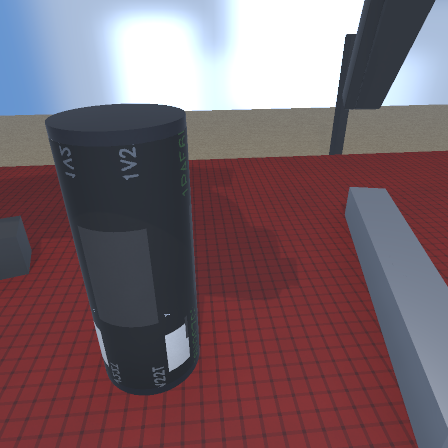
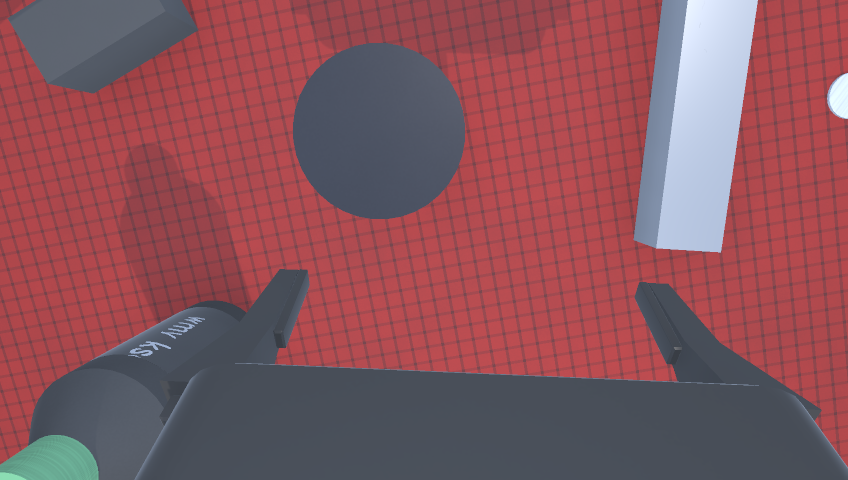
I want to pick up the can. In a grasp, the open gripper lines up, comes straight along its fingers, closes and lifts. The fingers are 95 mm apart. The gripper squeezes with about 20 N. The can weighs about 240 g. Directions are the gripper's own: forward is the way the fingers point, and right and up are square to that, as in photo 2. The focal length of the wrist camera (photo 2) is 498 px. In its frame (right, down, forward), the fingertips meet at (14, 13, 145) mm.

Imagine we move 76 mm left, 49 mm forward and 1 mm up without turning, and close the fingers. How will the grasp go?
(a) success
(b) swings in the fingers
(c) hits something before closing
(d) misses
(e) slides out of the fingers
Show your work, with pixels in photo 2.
Open fingertips: (140, 189) and (389, 197)
Their height above the table: 102 mm
Way in: a finger hits the can at (385, 213).
Answer: c

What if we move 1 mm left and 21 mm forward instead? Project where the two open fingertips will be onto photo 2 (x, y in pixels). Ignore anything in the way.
(320, 238) and (611, 248)

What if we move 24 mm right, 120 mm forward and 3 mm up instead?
(414, 124) and (610, 130)

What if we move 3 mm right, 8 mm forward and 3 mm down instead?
(325, 269) and (634, 280)

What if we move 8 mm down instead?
(312, 298) and (629, 311)

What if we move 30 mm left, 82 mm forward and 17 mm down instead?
(289, 194) and (500, 201)

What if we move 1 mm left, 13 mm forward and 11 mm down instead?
(320, 278) and (612, 289)

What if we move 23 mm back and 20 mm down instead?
(297, 386) and (644, 401)

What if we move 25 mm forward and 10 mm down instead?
(329, 255) and (606, 265)
